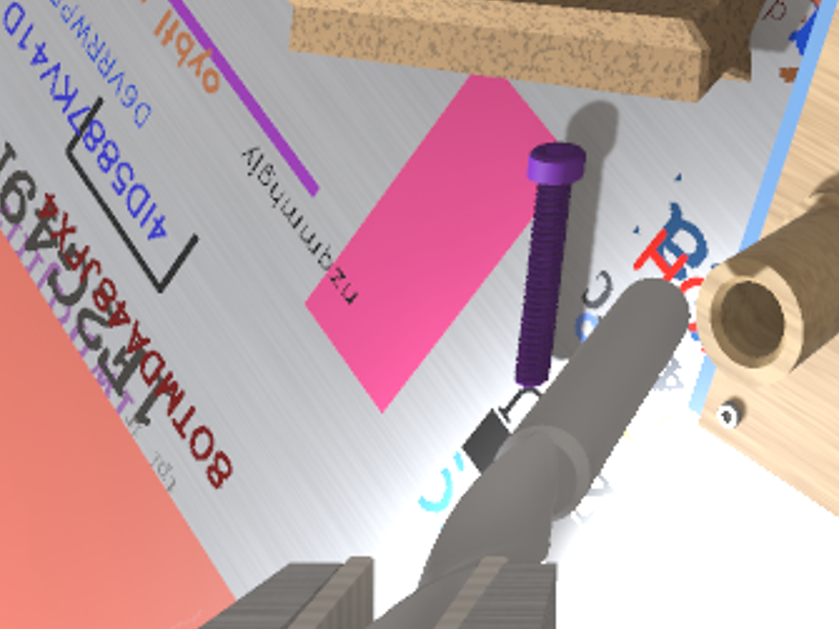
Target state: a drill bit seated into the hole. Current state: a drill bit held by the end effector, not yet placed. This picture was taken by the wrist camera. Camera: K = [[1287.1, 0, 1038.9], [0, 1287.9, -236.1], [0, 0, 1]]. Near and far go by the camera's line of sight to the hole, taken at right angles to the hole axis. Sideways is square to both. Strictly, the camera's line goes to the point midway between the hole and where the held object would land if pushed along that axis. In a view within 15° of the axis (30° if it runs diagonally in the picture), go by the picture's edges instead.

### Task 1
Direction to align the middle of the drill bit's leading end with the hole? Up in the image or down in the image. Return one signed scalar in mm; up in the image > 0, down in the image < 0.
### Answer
-8.3
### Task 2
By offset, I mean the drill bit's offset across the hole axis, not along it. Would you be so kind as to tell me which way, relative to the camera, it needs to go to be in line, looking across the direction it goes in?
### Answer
Toward the camera
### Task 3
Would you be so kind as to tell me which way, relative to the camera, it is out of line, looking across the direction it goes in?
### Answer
Away from the camera
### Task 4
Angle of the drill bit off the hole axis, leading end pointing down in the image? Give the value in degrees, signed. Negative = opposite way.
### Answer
-12
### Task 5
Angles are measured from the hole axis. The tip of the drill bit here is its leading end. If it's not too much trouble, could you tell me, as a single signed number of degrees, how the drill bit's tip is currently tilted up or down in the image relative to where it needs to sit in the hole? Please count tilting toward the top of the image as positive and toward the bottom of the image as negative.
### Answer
+12°
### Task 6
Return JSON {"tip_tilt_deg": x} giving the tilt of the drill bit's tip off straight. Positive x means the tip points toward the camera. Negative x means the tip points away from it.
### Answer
{"tip_tilt_deg": -17}
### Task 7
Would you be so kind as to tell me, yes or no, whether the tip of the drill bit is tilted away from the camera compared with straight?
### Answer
Yes
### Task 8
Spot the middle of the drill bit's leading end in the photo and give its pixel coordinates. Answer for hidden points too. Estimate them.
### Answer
[655, 312]
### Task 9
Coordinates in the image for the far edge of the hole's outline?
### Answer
[721, 338]
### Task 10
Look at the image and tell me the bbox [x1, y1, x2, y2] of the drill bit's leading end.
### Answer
[624, 282, 685, 342]
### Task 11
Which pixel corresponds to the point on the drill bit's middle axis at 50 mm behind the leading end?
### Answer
[512, 515]
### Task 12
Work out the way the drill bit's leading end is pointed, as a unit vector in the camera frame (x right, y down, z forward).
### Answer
[0.00, 0.00, 1.00]
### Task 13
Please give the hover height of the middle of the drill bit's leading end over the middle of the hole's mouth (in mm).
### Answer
7.6 mm
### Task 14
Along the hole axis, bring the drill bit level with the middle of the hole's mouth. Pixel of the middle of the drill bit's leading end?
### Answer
[687, 292]
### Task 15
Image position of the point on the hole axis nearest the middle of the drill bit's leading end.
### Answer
[717, 343]
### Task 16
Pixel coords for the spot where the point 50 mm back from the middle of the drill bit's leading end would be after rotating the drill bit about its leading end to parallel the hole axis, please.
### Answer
[356, 492]
